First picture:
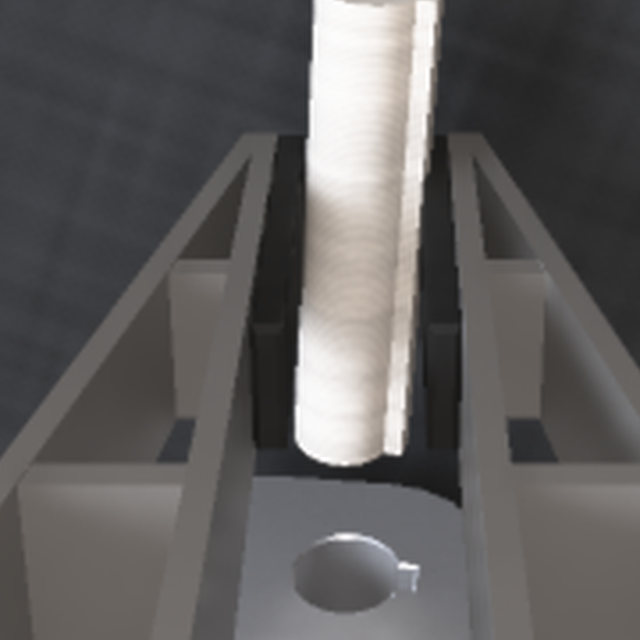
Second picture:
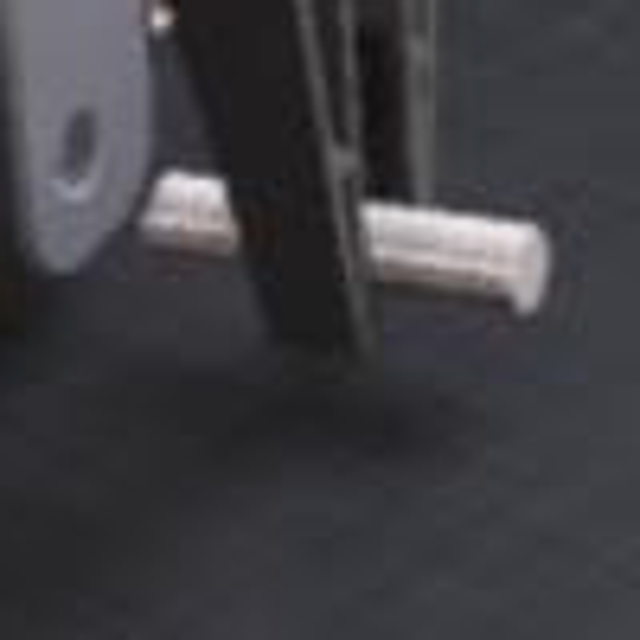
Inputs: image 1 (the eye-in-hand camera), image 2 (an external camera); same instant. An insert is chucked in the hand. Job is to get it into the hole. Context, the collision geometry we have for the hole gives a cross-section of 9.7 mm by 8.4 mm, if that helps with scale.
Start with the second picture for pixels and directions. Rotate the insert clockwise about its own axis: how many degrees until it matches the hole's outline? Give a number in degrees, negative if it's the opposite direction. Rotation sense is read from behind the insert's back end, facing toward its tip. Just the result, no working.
-10

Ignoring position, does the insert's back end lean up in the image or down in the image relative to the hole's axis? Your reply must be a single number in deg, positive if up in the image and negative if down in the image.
-1

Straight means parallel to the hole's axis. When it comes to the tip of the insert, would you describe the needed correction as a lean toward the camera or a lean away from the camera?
Toward

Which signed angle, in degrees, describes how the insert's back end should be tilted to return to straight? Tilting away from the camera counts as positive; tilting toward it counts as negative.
+3°

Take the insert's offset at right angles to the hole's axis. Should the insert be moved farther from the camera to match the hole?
No

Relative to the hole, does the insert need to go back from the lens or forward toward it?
Forward toward the lens, 4 mm.
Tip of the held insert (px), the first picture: [343, 433]
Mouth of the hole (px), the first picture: [346, 572]
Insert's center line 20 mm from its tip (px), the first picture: [356, 219]
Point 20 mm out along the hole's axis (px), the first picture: [343, 360]
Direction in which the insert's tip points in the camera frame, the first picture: [-0.06, 0.93, 0.37]
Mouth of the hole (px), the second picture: [80, 152]
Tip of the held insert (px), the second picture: [168, 215]
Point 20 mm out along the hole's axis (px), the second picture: [265, 174]
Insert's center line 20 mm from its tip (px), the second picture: [349, 243]
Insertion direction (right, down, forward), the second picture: [-0.93, -0.04, 0.36]
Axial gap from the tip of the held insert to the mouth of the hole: 9 mm
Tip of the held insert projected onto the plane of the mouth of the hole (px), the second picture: [89, 206]
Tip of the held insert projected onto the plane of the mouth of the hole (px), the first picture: [344, 518]

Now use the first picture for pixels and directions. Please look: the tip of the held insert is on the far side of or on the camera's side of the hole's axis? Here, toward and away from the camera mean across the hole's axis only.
Far side

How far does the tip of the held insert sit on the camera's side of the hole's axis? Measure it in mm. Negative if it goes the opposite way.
-6
